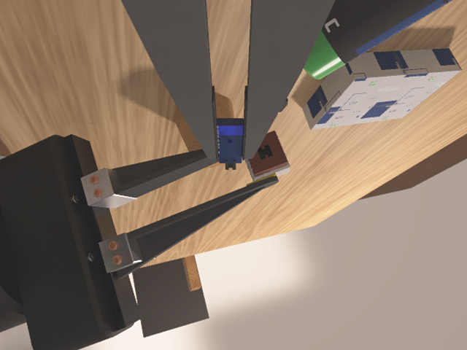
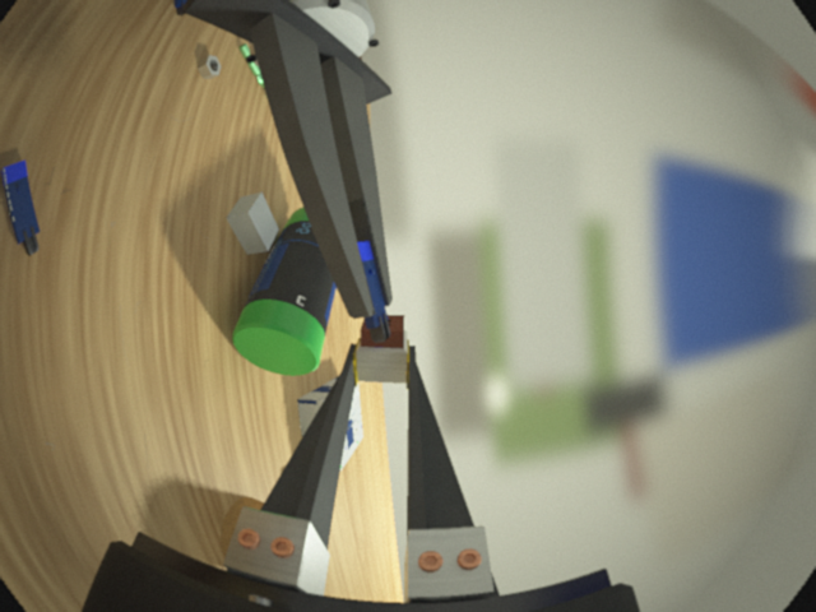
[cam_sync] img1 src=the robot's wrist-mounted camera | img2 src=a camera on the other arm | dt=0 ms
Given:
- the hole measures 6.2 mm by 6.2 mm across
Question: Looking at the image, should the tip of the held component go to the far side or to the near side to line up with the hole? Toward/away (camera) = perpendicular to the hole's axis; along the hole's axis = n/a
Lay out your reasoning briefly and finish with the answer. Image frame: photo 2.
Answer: Photo 2: tip at (382, 340), hole at (383, 322)
Photo 1: tip at (230, 166), hole at (264, 151)
Let g be the gap along the axis, d the offset away from photo 2's camera, and s the offset to the right in photo 2
s ≈ -0.4 mm
In photo 2 it looks -6.8 mm out along the axis: 0.92 g + 0.4 d = -6.8
In photo 1 it looks -17.5 mm across the axis (right is positive): 0.91 d + 0.41 s = -17.5
Solving: g = 0.9 mm, d = -19.1 mm
Answer: Far side
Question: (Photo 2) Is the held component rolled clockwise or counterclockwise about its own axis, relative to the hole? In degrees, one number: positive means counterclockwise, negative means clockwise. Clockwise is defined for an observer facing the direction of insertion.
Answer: -19
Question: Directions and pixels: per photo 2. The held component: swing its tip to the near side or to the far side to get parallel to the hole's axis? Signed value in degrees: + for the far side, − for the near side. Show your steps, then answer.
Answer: Tip at (382, 340)
10 mm back along its center line: (375, 314)
If it were straight, that would be at (382, 315)
The difference has a component of 2.2 px to the far side
At about 1.05 px/mm, that's 2.2 / 1.05 = 2.1 mm
Its back end leans asin(2.1 / 10) = 12° that way, so its tip points to the near side
Answer: 12
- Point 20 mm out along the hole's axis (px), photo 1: (264, 140)
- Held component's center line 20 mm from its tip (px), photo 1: (230, 144)
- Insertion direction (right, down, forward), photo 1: [0.09, 0.19, 0.98]
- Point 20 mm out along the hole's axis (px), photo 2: (383, 277)
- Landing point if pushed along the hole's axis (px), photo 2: (382, 342)
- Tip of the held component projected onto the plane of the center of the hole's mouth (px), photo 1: (230, 166)
